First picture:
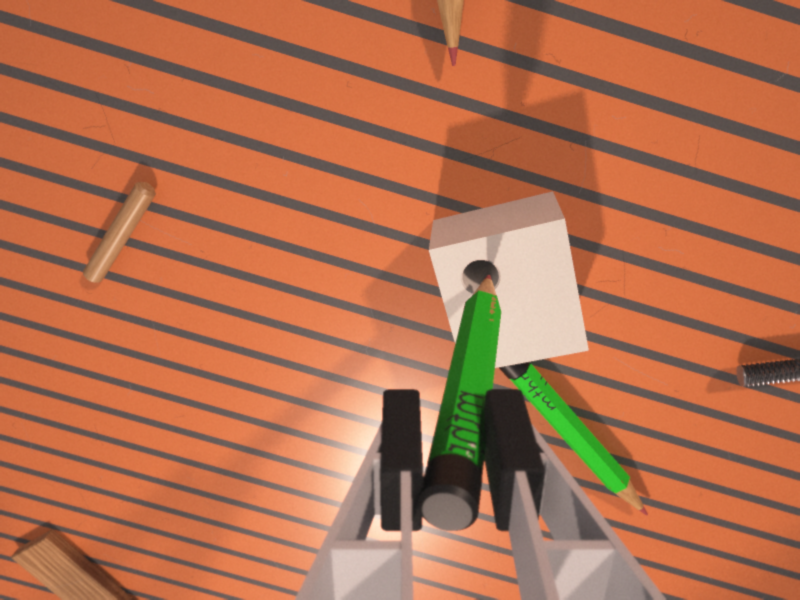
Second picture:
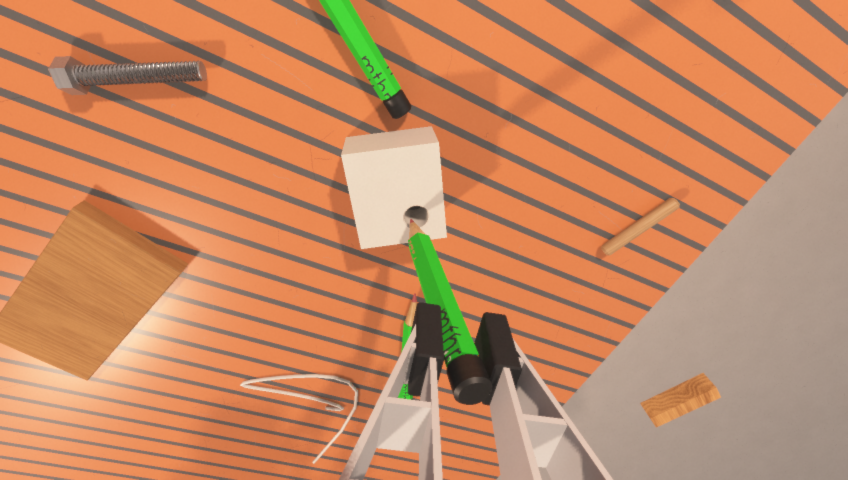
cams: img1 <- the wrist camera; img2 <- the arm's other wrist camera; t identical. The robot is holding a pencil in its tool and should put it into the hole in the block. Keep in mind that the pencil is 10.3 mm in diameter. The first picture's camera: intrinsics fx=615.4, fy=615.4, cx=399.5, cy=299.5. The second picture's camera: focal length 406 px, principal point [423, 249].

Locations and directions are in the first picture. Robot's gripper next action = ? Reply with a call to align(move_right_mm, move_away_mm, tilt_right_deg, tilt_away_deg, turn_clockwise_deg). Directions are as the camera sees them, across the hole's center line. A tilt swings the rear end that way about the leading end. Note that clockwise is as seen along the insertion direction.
align(-2.5, 0.7, 6, 1, 0)
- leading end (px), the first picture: [488, 276]
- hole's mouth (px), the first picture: [480, 277]
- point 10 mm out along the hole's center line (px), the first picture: [481, 291]
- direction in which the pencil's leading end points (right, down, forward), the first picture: [0.20, -0.43, 0.88]
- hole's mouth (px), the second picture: [416, 217]
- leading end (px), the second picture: [411, 220]
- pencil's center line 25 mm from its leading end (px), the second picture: [421, 248]
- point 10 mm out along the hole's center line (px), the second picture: [418, 227]
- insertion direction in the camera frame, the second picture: [-0.09, -0.50, 0.86]
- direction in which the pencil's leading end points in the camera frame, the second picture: [-0.19, -0.51, 0.84]
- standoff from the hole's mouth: 1 mm
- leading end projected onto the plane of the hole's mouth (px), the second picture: [410, 218]
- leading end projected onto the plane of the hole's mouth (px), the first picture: [488, 274]
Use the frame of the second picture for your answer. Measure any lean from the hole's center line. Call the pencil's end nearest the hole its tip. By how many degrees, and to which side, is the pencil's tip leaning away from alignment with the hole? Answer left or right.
5 degrees, left
